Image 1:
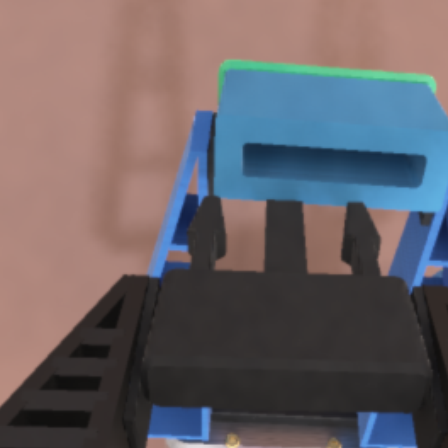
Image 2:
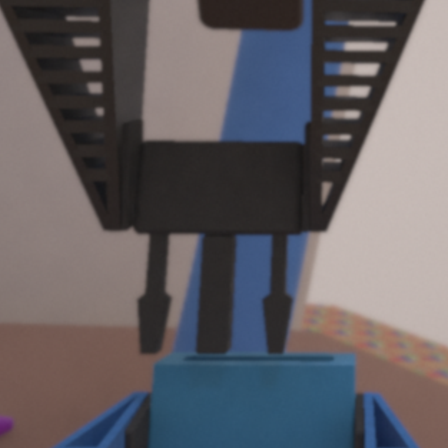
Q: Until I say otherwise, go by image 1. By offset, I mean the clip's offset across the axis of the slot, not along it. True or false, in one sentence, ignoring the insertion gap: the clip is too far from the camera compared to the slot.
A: True, it is too far from the camera.
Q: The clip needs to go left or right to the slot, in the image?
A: Right
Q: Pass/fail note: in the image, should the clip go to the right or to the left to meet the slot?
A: To the right
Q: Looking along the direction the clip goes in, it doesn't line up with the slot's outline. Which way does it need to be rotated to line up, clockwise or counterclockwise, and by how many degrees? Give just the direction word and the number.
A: clockwise 1.6
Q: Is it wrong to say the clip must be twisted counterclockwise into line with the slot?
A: Yes
